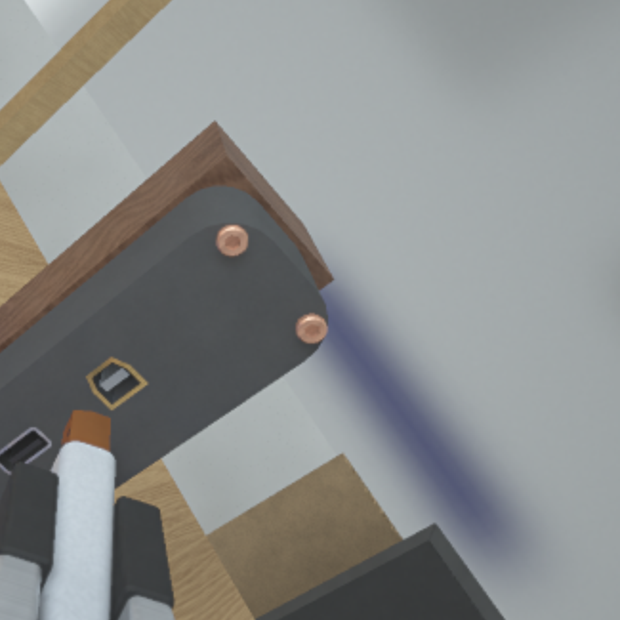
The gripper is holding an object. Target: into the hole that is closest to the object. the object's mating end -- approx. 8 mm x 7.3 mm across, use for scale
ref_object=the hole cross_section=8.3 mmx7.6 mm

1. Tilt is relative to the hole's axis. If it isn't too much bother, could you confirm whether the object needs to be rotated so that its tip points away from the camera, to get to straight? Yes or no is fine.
Yes

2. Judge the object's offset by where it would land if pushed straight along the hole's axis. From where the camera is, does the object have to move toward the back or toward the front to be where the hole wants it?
front

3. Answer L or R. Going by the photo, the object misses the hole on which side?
L

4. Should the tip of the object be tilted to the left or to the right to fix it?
The tip should be tilted to the right.

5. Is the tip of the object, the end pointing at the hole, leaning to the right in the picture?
No

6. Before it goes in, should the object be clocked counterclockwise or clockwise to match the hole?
clockwise

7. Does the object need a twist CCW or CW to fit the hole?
It needs a 26° twist CW.
